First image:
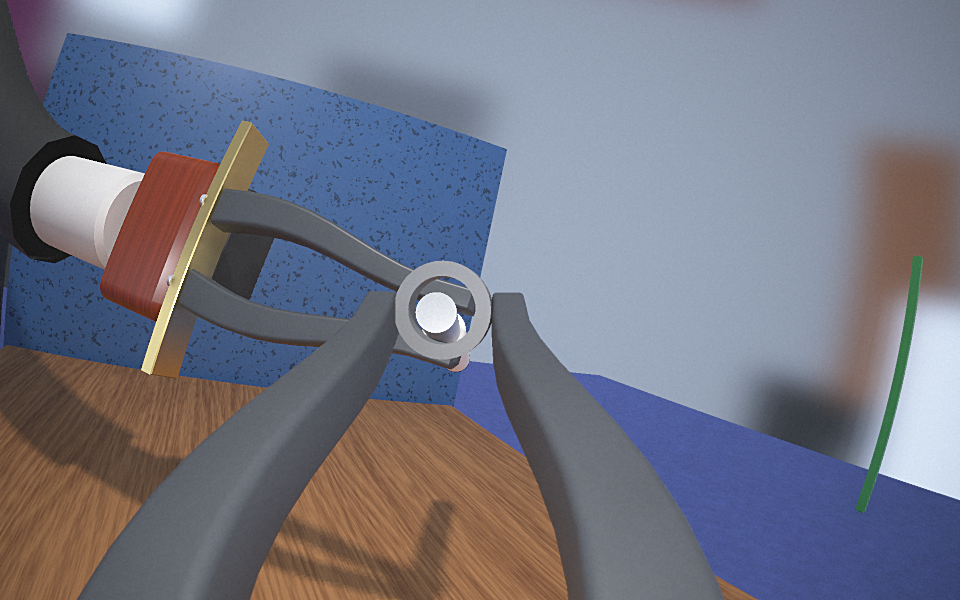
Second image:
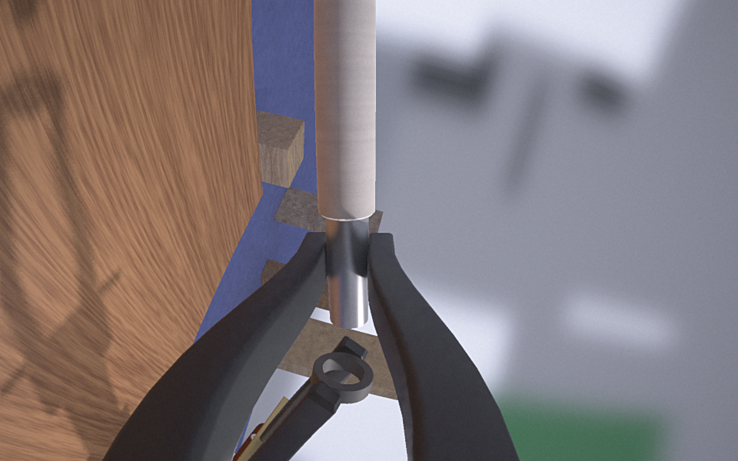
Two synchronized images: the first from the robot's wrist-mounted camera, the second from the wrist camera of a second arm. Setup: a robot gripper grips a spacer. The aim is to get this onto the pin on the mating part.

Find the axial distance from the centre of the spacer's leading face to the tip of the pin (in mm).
28.1
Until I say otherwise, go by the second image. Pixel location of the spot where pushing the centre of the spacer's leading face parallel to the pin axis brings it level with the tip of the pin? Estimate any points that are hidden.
(341, 307)
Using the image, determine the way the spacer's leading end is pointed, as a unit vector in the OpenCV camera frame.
[0.21, -0.93, -0.31]
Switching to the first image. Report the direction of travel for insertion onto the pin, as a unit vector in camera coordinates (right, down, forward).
[-0.01, 0.21, 0.98]
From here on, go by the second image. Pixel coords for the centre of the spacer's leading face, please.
(343, 370)
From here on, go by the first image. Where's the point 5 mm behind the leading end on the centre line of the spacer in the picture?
(442, 310)
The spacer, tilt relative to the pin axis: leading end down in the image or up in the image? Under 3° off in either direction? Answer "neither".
Up
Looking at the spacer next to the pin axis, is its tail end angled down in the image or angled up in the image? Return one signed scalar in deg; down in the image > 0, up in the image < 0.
10
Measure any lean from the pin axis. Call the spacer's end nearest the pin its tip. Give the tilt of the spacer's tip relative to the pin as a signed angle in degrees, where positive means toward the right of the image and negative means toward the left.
+6°
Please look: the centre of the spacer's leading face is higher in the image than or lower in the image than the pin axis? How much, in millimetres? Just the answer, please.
4.7 mm lower
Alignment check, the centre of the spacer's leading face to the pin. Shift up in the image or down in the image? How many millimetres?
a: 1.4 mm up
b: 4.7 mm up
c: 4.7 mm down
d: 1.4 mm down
b
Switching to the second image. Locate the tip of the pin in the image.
(349, 317)
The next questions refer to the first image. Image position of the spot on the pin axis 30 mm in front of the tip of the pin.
(426, 289)
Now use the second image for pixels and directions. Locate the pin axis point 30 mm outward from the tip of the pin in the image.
(351, 384)
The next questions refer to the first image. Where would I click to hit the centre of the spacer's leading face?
(446, 310)
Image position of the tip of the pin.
(436, 312)
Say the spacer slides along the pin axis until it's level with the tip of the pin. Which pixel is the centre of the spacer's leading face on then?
(452, 327)
